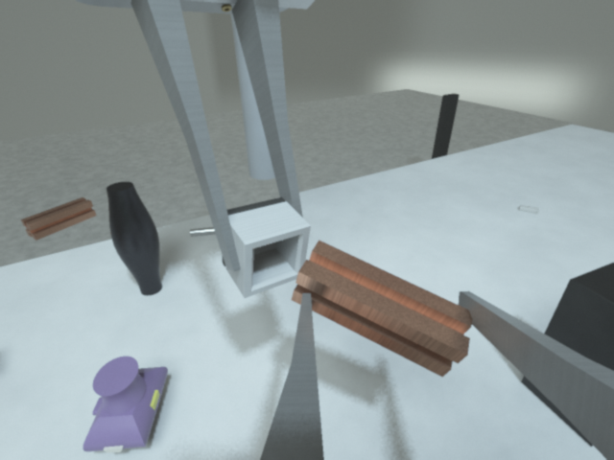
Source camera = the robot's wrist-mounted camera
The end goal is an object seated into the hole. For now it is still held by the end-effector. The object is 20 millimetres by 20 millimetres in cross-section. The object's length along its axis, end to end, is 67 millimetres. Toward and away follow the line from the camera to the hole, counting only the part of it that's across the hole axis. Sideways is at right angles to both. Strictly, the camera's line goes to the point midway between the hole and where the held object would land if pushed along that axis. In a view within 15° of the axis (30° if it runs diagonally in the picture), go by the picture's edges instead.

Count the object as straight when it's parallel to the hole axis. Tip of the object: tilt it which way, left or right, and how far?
24° to the right
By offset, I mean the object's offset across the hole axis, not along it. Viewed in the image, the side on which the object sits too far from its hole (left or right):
Right
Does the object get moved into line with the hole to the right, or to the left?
left
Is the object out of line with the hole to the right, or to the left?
right
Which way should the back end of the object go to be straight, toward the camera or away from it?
Toward the camera, by 26°.
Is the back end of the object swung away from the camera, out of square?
Yes
